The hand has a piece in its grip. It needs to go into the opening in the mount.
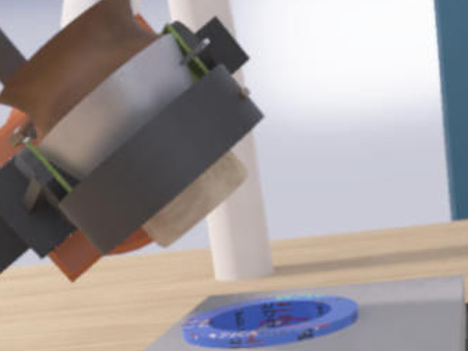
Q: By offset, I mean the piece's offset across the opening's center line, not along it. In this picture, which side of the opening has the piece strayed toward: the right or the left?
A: It has strayed toward the left.
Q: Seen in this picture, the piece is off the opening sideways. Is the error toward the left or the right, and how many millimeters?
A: Toward the left, 12 mm
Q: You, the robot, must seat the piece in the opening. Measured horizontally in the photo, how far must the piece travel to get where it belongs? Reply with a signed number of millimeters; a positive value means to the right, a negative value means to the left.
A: +12 mm
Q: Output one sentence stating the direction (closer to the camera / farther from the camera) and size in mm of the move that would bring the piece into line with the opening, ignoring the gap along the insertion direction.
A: Move it 12 mm closer to the camera.
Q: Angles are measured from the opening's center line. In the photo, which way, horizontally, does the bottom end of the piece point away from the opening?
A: Right
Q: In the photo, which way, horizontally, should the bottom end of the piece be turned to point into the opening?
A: Left
